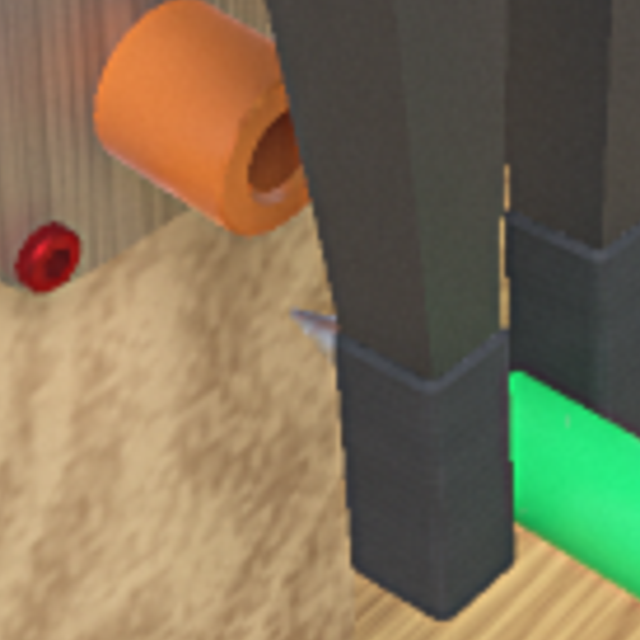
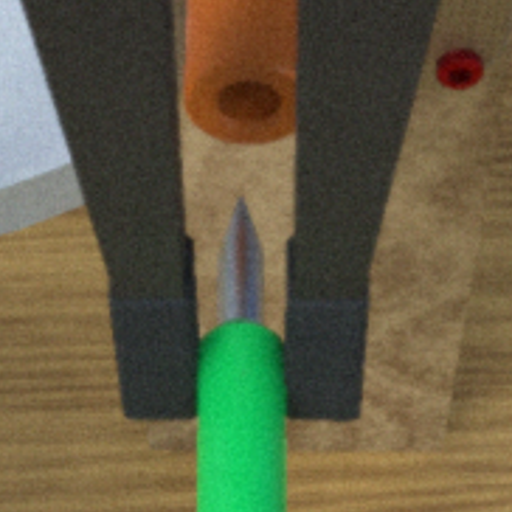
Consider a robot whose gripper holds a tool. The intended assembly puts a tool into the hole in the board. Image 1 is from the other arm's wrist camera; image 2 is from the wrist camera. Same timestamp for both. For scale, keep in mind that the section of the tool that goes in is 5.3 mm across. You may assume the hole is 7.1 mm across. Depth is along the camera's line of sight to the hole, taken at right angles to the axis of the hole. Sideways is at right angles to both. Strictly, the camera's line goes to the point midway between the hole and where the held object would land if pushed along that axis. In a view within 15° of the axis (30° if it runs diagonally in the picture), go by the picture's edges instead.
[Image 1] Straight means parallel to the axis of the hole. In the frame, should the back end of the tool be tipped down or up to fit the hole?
down

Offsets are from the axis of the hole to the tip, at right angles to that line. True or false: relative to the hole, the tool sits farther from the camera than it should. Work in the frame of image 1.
True

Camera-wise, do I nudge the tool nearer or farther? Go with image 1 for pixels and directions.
nearer

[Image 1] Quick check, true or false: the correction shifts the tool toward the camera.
True

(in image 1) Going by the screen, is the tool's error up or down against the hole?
The error is down on the screen.

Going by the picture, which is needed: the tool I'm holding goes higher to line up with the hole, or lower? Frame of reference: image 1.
higher

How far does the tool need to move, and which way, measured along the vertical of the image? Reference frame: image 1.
9.9 mm toward the top
